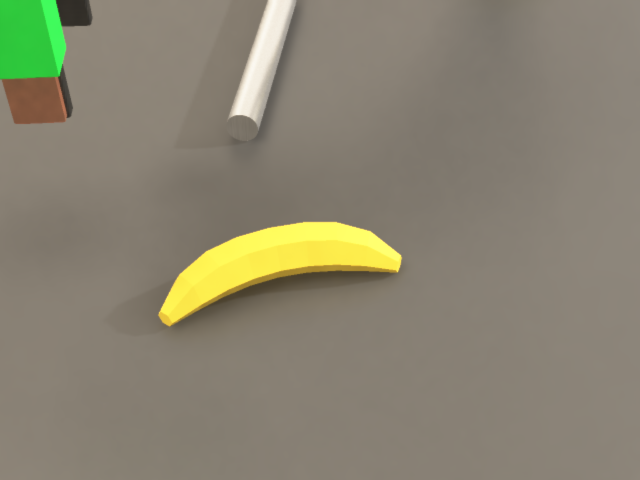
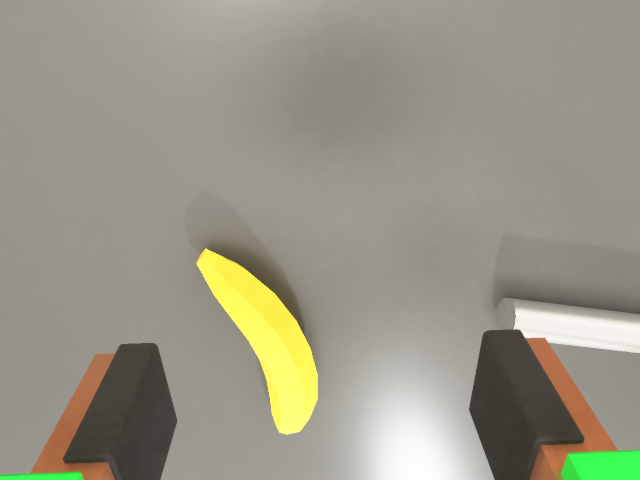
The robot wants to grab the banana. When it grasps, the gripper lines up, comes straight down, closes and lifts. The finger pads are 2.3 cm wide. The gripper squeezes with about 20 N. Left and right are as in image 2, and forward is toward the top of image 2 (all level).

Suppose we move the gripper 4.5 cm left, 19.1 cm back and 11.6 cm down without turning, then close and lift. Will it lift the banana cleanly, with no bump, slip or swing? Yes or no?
No

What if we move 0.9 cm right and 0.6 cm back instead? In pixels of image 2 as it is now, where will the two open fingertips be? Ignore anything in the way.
(211, 401) and (509, 389)

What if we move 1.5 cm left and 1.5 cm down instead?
(125, 340) and (399, 330)

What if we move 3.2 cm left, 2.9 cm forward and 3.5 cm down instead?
(63, 209) and (332, 200)
